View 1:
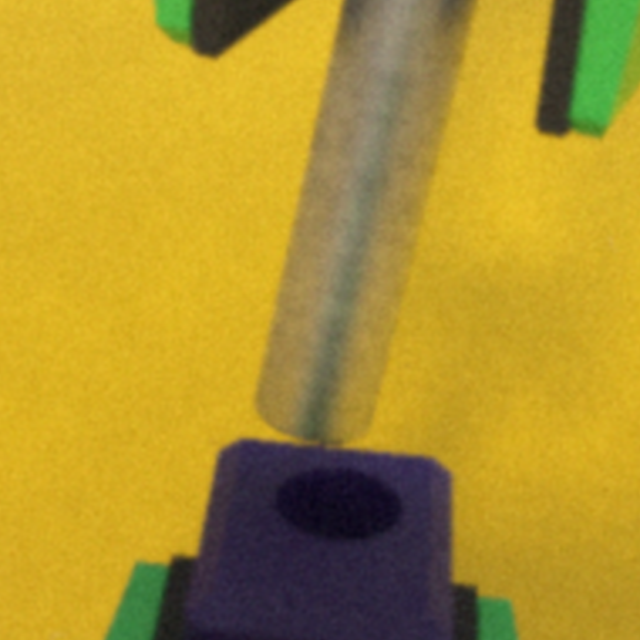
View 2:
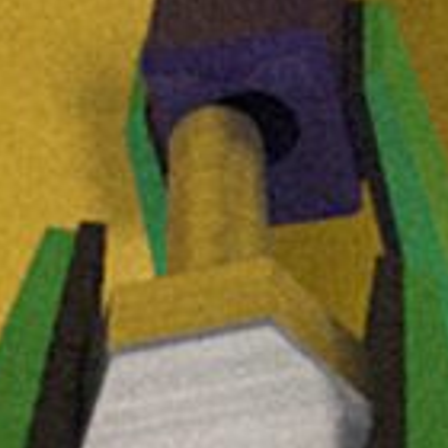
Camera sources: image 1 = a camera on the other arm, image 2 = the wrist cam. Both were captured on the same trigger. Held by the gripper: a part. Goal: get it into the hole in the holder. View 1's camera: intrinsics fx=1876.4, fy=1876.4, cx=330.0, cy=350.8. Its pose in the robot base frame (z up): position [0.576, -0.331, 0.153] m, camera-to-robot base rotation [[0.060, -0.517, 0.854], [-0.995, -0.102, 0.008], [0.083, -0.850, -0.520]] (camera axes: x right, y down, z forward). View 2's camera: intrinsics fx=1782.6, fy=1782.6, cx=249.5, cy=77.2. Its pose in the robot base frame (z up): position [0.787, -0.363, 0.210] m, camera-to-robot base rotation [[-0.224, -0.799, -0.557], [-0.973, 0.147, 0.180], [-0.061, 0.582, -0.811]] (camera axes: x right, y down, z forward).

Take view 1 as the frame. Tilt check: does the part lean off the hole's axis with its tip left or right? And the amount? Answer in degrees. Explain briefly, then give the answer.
Tip at (310, 418)
30 mm back along its center line: (406, 17)
If it were straight, that would be at (347, 24)
The difference has a component of 58.4 px right
At about 15.34 px/mm, that's 58.4 / 15.34 = 3.8 mm
Its tail end leans asin(3.8 / 30) = 7° that way, so its tip points left
Answer: Left, 7°
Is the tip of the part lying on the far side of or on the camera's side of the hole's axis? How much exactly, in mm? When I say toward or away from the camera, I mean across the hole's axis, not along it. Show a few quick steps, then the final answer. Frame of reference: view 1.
View 1: tip at (310, 418), hole at (338, 503)
View 2: tip at (216, 146), hole at (252, 129)
Let g be the gap along the axis, d the offset away from view 1's camera, and s the offset to the right in view 1
s ≈ -2.6 mm
In view 1 it looks 5.8 mm out along the axis: 0.83 g + 0.56 d + 0.01 s = 5.8
In view 2 it looks 2.0 mm out along the axis: 0.59 g - 0.77 d - 0.26 s = 2.0
Solving: g = 5.4 mm, d = 2.4 mm
Answer: Far side, 2.4 mm
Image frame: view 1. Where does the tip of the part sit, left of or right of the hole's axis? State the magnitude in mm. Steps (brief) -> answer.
Tip at (310, 418), hole at (338, 503)
Gap along the axis ≈ 5.4 mm
Pushed straight in, it lands at (304, 481)
Its miss has a component of 35.5 px left
Scale that way ≈ 13.68 px/mm
Offset = 35.5 / 13.68 = 2.6 mm
Answer: Left, 2.6 mm
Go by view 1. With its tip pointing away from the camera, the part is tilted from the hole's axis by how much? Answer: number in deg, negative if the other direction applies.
-7
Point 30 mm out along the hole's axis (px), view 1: (378, 120)
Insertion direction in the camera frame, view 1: [-0.08, 0.86, 0.50]
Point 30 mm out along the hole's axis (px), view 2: (228, 340)
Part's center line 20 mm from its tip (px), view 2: (218, 256)
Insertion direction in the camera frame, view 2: [0.07, -0.56, 0.83]
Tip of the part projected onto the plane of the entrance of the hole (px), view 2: (220, 112)
